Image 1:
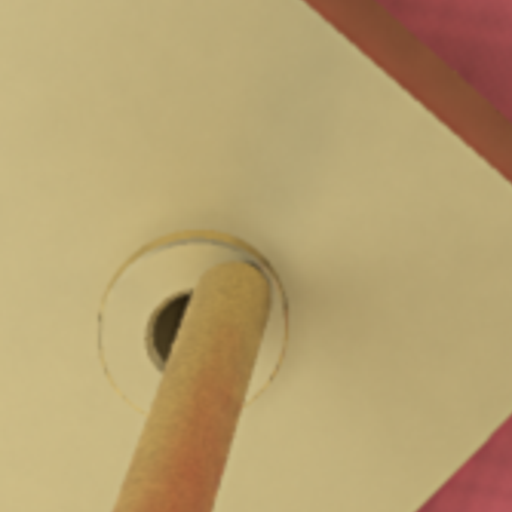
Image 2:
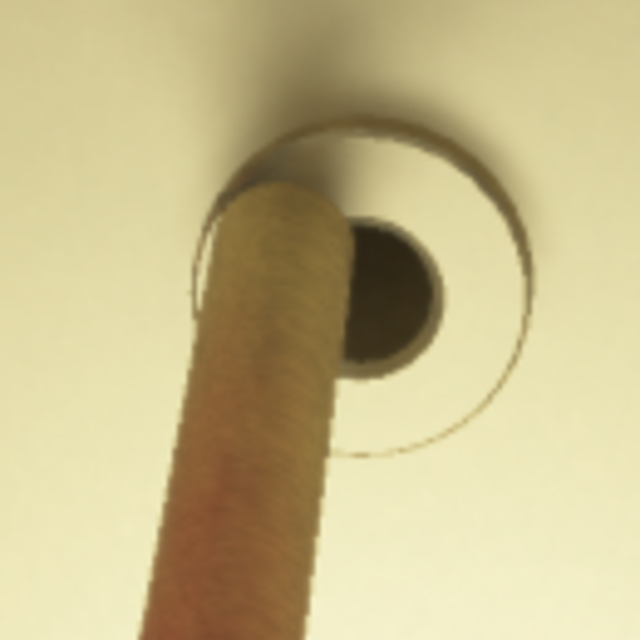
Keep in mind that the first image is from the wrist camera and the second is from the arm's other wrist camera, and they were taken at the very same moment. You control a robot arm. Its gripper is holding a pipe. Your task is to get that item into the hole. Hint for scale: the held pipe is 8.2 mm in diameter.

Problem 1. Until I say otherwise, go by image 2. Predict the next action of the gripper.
Tilt the pipe's tail end 3 degrees left and 8 degrees closer to the camera, pivoting on its tip. Move the pipe 5.0 mm right and 2.2 mm farther from the camera. Then guide it straight in.
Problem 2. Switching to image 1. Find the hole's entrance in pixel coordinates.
[192, 336]
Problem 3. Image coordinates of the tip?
[232, 301]
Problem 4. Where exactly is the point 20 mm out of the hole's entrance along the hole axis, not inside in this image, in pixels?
[194, 421]
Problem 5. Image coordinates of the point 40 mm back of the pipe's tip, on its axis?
[172, 481]
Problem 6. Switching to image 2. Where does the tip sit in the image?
[283, 247]
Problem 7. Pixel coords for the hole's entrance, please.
[359, 299]
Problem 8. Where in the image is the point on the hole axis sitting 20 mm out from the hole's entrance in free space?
[330, 427]
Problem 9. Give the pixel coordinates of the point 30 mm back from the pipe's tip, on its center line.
[240, 523]
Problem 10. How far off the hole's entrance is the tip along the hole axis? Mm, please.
0.8 mm
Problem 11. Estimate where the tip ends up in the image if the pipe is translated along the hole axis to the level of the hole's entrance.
[284, 243]
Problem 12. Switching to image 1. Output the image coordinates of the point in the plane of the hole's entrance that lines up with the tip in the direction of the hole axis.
[231, 298]
